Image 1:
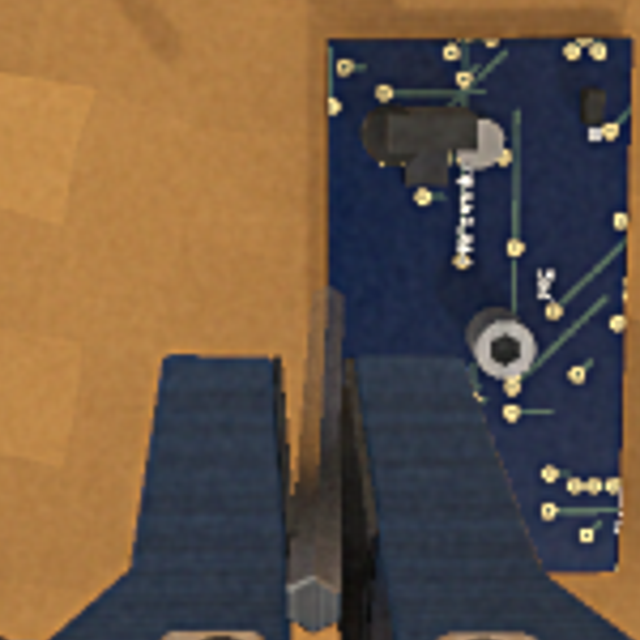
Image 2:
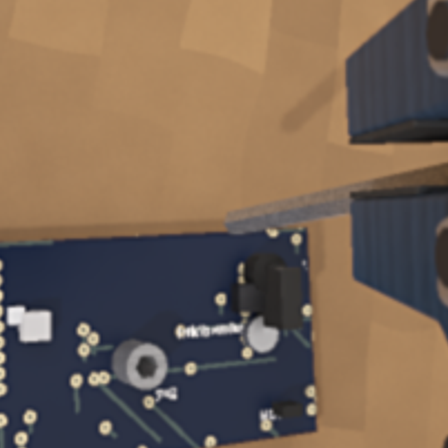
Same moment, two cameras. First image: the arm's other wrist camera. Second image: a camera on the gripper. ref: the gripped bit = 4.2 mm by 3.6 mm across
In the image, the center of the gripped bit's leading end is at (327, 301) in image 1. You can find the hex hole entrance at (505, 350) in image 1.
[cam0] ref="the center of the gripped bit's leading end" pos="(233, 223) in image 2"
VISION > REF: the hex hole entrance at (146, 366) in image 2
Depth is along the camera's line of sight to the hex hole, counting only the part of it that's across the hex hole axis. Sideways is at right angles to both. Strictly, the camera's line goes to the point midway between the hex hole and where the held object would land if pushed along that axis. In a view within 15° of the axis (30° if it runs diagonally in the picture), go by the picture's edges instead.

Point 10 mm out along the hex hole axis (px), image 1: (523, 377)
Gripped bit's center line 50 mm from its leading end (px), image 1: (319, 462)
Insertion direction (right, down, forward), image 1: [0.01, -0.12, 0.99]
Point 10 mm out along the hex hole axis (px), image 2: (175, 376)
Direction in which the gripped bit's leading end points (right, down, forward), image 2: [-0.36, 0.15, 0.92]
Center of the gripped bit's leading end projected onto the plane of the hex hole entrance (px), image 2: (194, 223)
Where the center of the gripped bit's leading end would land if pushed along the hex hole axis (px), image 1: (317, 272)
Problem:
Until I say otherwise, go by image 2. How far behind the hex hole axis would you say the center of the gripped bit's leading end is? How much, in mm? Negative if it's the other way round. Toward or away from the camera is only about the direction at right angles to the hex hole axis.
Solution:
5.2
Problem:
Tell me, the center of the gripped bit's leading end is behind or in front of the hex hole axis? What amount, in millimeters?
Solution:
Behind, 5.2 mm
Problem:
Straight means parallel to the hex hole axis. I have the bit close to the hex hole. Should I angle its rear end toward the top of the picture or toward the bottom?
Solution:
Bottom
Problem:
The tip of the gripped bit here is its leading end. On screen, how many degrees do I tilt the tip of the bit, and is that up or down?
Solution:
6.4°, up
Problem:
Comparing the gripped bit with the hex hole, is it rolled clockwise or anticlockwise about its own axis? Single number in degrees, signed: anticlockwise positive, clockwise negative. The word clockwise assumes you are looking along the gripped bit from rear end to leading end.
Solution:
-0.9
